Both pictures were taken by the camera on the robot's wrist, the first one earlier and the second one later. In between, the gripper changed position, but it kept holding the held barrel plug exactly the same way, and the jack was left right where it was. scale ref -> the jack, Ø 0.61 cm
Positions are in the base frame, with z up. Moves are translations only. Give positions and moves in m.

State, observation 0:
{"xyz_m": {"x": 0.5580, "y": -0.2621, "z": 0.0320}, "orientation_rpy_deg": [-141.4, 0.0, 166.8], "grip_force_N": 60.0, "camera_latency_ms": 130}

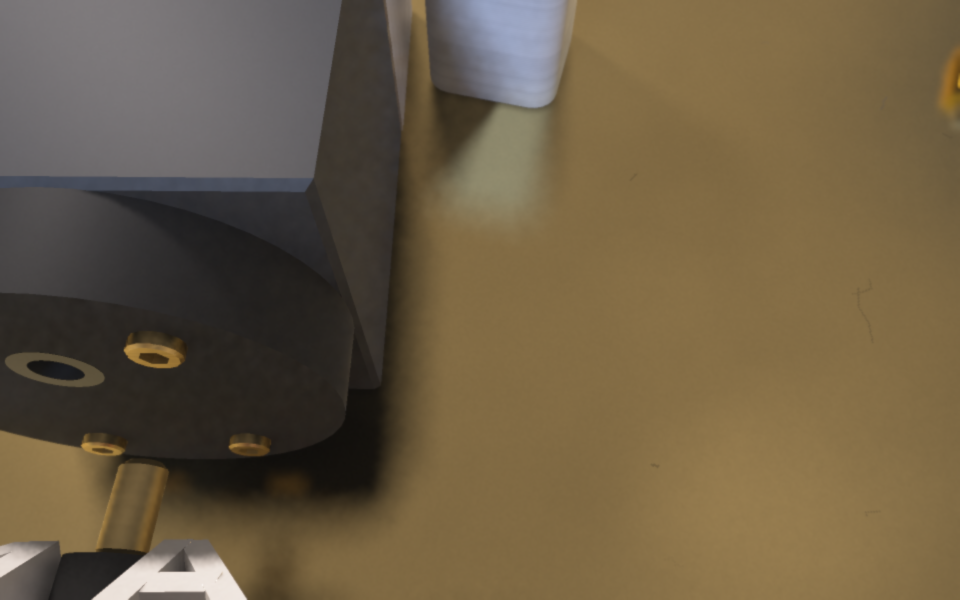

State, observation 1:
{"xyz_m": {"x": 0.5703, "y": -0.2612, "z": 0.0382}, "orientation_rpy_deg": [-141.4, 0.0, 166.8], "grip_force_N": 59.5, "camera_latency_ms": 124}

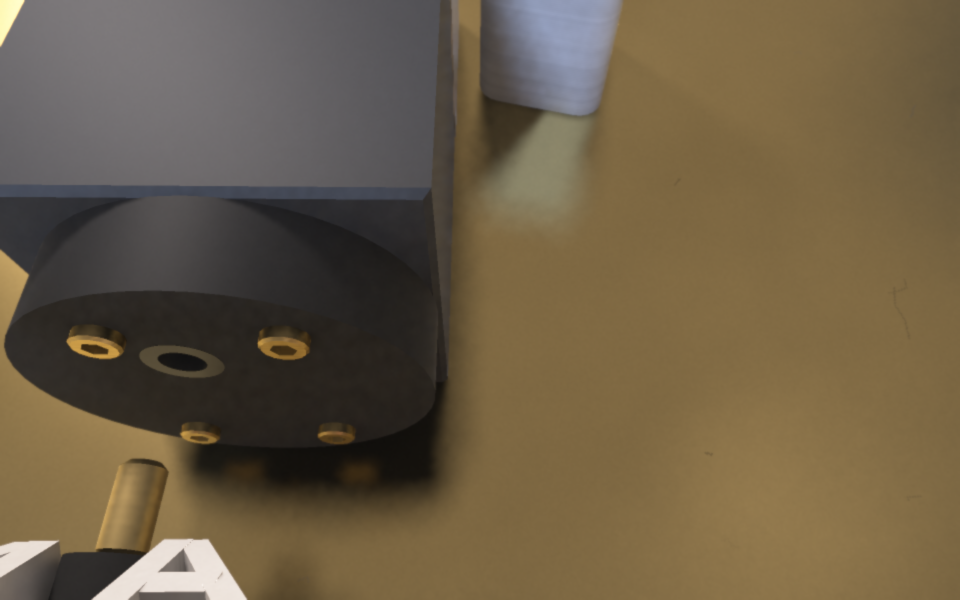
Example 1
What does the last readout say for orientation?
[-141.4, 0.0, 166.8]

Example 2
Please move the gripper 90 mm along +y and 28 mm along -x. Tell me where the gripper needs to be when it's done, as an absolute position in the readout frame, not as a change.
{"x": 0.5423, "y": -0.1712, "z": 0.0382}

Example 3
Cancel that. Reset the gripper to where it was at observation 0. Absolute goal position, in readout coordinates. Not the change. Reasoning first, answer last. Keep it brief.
Now at {"x": 0.5703, "y": -0.2612, "z": 0.0382}
Move by {"x": -0.0123, "y": -0.0009, "z": -0.0062}
x: 0.5703 - 0.0123 = 0.5580
y: -0.2612 - 0.0009 = -0.2621
z: 0.0382 - 0.0062 = 0.0320
Final answer: {"x": 0.5580, "y": -0.2621, "z": 0.0320}
